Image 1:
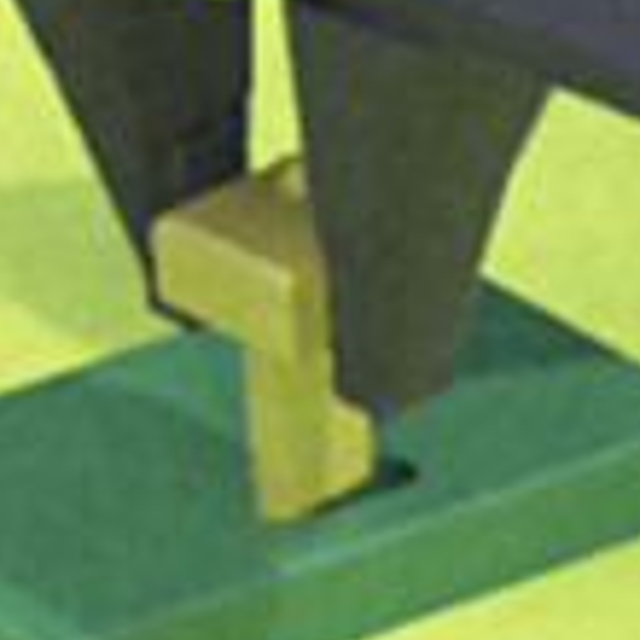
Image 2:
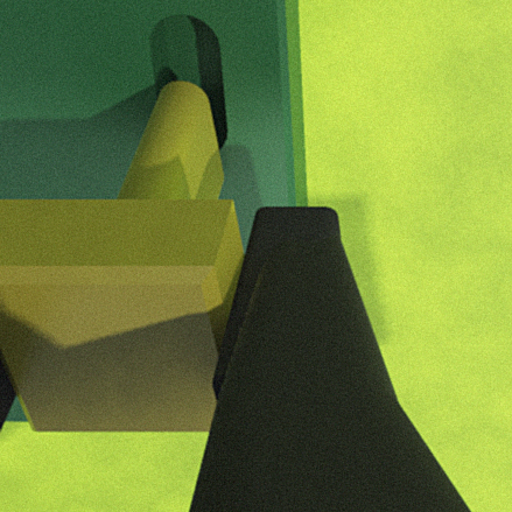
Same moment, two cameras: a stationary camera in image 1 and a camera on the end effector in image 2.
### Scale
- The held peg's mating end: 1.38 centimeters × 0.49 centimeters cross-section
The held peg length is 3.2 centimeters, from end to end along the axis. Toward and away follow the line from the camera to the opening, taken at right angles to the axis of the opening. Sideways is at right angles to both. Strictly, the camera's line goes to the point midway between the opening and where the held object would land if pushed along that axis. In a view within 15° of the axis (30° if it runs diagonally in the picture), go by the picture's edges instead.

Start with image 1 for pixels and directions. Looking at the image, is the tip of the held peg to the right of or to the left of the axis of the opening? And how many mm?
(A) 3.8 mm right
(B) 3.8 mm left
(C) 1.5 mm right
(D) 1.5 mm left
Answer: B

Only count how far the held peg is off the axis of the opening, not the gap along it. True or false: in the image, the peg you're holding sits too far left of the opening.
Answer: True

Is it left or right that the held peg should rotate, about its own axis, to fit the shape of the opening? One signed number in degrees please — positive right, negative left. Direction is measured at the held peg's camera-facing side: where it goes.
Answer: -3

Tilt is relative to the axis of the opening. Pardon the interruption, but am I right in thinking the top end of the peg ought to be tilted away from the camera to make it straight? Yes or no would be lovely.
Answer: Yes

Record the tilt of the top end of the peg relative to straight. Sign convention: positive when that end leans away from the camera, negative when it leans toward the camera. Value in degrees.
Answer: -3°

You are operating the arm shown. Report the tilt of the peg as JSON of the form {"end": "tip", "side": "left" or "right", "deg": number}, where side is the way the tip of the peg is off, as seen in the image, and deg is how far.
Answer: {"end": "tip", "side": "right", "deg": 7}

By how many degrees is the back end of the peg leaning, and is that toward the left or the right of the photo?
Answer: 7°, toward the left.

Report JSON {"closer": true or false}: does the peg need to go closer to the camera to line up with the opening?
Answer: {"closer": false}

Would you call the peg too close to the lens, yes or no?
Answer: Yes
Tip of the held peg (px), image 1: (313, 488)
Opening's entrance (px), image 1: (352, 483)
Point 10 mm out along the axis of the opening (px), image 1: (358, 394)
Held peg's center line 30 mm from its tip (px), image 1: (293, 225)
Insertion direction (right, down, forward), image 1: [-0.01, 0.92, 0.39]
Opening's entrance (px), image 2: (189, 88)
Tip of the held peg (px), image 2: (192, 138)
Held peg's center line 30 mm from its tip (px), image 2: (118, 347)
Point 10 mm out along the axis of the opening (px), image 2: (170, 135)
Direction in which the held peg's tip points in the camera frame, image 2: [0.00, -0.67, 0.74]
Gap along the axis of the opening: 1.0 mm
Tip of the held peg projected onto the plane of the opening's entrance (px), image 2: (194, 134)
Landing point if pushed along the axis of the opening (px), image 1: (313, 497)
